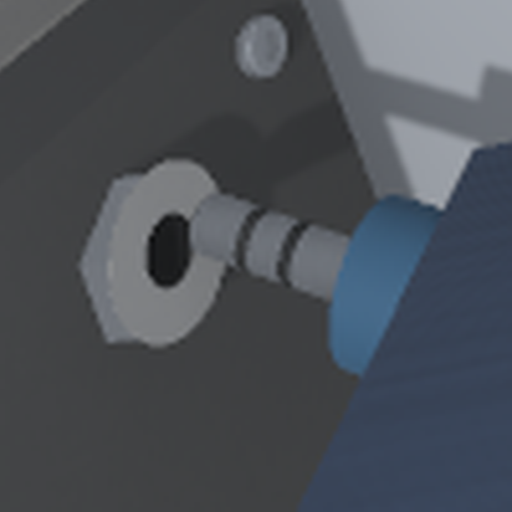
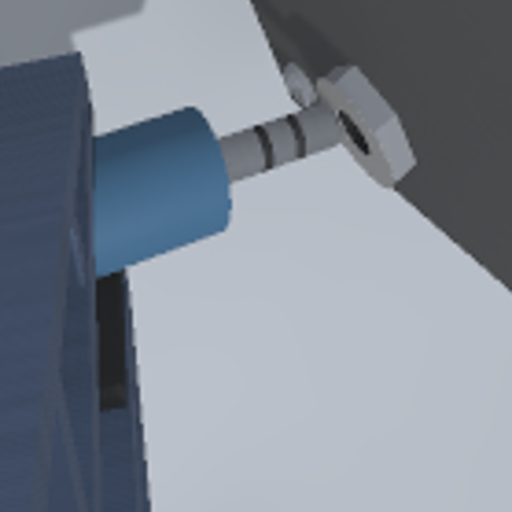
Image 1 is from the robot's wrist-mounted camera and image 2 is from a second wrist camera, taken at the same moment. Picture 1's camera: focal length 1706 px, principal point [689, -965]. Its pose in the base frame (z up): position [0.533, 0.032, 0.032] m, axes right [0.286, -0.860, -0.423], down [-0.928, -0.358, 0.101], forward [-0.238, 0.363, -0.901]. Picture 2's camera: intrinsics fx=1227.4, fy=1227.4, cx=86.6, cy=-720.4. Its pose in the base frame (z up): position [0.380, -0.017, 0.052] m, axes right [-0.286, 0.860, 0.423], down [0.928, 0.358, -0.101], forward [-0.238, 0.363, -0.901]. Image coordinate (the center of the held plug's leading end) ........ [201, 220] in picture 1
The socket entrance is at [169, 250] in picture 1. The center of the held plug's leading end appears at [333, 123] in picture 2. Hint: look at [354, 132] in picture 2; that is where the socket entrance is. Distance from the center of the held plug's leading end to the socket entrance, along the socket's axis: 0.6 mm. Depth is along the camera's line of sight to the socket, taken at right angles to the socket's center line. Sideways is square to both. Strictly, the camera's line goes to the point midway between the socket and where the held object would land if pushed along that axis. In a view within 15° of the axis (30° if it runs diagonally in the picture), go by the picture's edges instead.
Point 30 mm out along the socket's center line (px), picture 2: [89, 375]
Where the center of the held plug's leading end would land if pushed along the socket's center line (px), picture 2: [337, 119]
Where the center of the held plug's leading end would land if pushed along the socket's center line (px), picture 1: [195, 221]

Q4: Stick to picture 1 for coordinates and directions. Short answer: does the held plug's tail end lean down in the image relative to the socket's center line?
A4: Yes

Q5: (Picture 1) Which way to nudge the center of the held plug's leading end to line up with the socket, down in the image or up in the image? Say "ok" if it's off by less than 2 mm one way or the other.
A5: ok

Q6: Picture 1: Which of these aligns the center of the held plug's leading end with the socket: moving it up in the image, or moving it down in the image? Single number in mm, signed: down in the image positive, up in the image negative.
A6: +1.5

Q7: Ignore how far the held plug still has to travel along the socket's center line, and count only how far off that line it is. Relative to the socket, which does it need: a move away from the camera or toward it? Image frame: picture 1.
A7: toward

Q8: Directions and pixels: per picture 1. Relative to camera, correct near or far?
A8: Near

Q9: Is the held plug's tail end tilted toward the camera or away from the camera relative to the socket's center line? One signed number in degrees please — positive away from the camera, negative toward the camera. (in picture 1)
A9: +13.3

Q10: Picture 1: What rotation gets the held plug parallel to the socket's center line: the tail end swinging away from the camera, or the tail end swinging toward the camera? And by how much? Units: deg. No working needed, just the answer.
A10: Toward, 13.3 degrees

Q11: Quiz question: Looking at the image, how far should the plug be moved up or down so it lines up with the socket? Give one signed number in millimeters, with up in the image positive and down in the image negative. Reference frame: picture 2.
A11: -1.6 mm

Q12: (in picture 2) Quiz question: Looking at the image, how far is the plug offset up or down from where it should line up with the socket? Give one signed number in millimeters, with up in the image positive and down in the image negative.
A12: +1.6 mm

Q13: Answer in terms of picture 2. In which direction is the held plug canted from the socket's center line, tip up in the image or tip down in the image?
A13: Down

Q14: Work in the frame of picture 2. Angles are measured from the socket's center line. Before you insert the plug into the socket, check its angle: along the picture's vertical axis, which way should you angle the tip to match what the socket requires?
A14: Up
